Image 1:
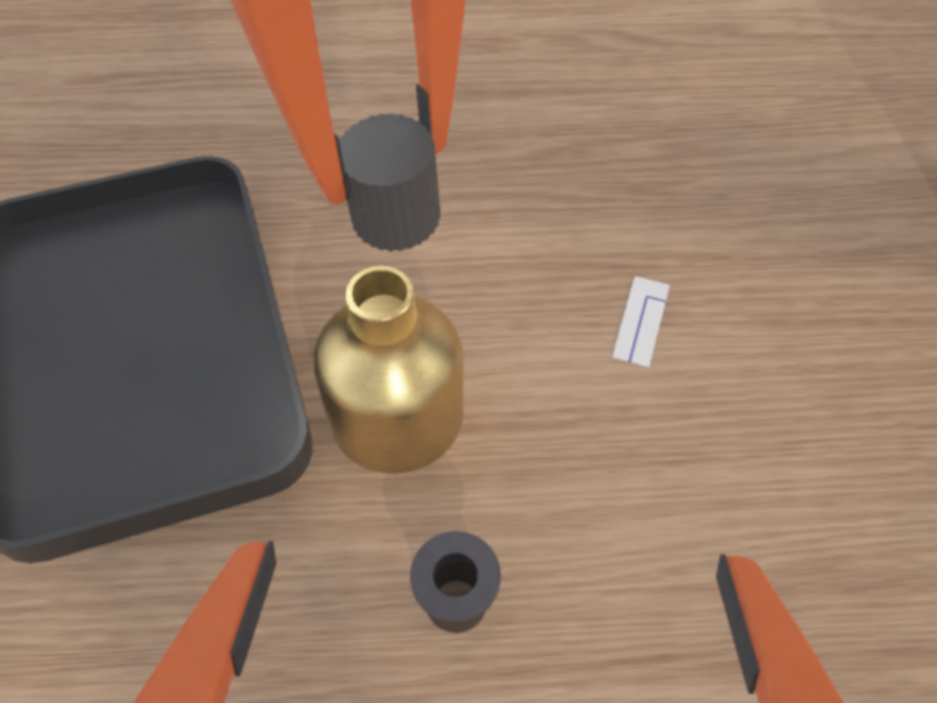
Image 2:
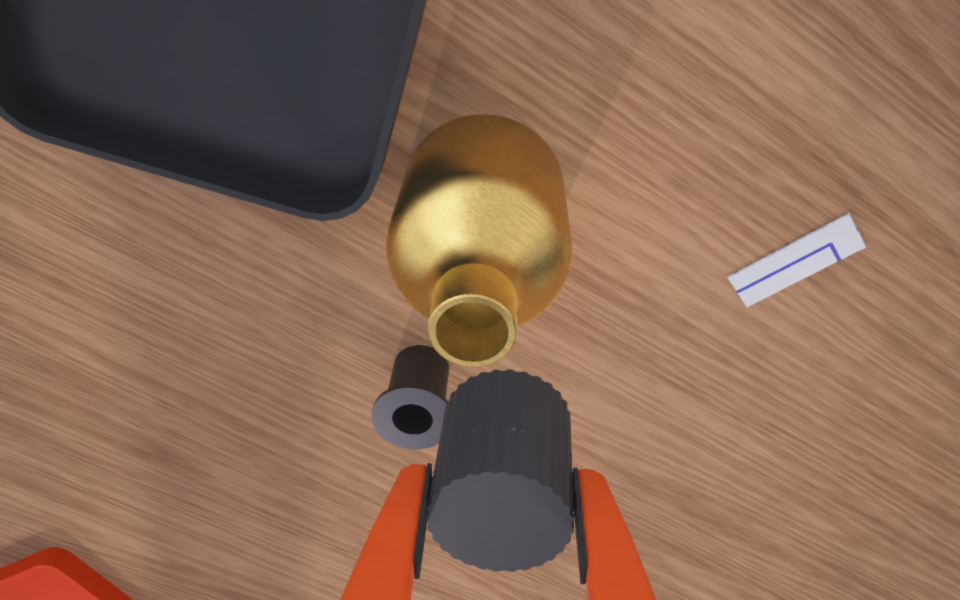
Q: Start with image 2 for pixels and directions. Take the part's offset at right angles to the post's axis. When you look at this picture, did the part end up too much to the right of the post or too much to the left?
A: right
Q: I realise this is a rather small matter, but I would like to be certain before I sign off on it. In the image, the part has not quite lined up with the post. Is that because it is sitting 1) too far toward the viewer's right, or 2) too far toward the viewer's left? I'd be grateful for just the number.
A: 1
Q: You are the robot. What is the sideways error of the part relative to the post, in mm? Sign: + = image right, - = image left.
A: +8.8 mm
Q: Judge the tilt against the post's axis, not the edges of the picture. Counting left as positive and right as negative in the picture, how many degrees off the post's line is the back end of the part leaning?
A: 2.3°
